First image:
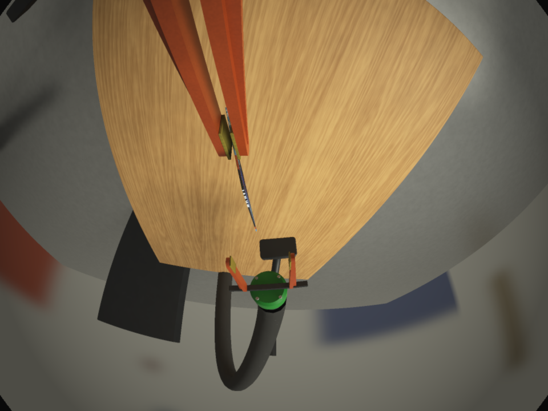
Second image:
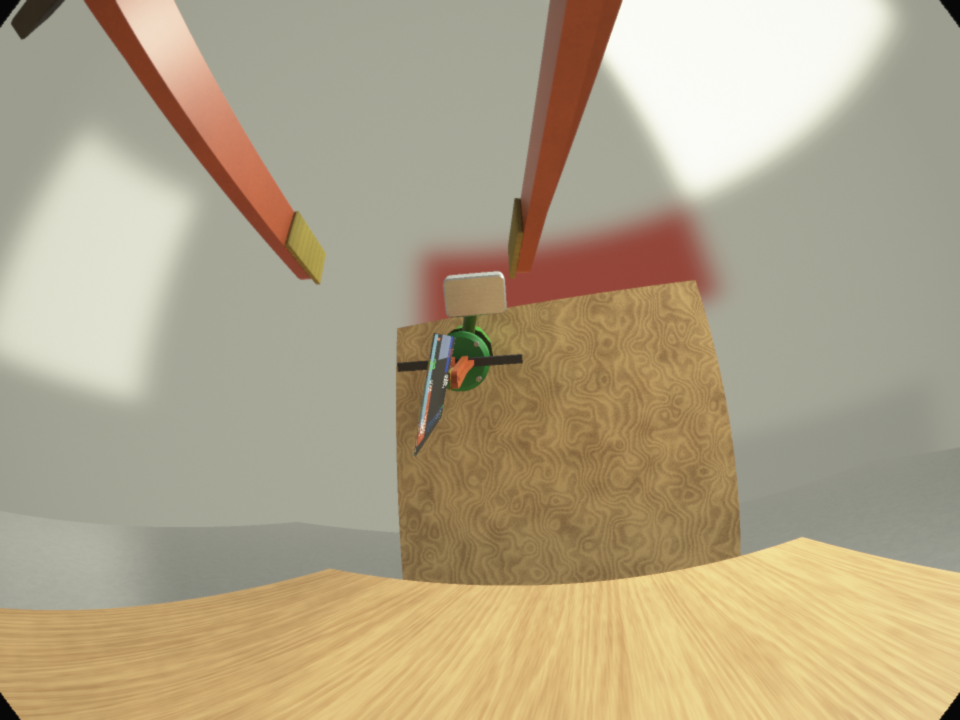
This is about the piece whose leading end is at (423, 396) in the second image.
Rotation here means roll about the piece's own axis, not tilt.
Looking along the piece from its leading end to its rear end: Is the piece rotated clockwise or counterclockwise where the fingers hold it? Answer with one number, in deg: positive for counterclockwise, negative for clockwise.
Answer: -14
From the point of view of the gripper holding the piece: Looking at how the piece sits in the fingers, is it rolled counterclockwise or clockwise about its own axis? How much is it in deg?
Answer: counterclockwise, 14°
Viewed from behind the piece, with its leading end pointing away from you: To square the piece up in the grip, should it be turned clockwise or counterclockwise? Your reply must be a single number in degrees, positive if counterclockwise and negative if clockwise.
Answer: -14
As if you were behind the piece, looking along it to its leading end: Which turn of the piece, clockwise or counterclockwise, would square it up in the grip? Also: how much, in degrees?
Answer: clockwise, 14°
